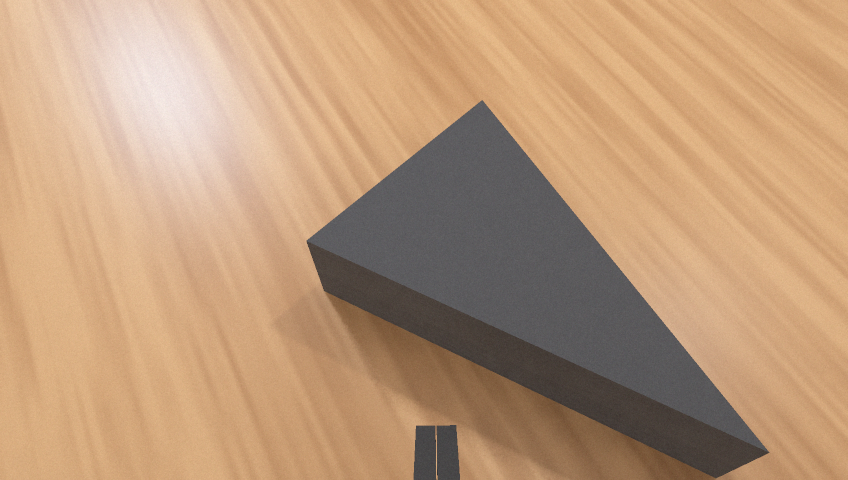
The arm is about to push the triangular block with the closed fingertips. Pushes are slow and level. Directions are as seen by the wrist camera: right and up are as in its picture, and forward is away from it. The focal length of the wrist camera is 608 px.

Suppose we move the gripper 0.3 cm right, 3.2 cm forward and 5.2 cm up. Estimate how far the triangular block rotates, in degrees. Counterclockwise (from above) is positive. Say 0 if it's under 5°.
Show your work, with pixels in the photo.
The push goes from (436, 468) to (446, 207).
In the photo, it goes mostly up.
The center of mass is at (496, 270). Projected to the push's height, it's at (498, 260).
The push's line passes left of the center of mass.
Pushing up, left of the center of mass, turns it clockwise.
Answer: -35

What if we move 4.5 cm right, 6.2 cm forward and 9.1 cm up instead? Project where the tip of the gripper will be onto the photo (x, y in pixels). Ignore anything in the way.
(584, 81)
